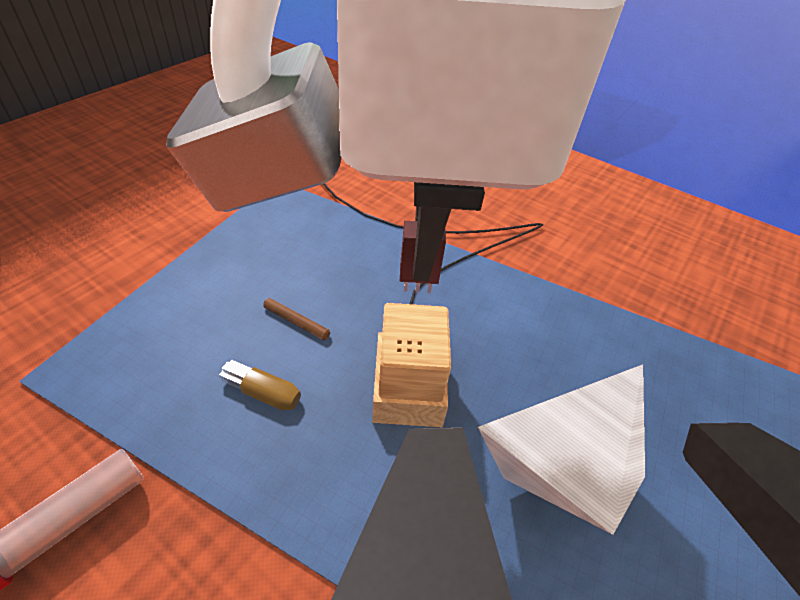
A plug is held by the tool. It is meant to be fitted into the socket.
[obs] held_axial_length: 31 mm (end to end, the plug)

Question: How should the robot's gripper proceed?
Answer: It's lined up and straight, so slide it straight in.

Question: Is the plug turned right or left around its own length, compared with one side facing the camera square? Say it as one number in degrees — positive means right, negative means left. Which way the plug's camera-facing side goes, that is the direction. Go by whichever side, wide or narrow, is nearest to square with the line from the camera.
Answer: 5
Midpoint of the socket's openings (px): (409, 346)
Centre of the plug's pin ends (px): (417, 287)
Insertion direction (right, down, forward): [-0.04, 0.67, 0.74]
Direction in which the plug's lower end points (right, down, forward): [-0.05, 0.67, 0.74]
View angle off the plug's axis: 45°
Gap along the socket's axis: 42.3 mm
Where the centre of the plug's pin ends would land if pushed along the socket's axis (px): (409, 346)
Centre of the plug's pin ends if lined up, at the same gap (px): (417, 286)
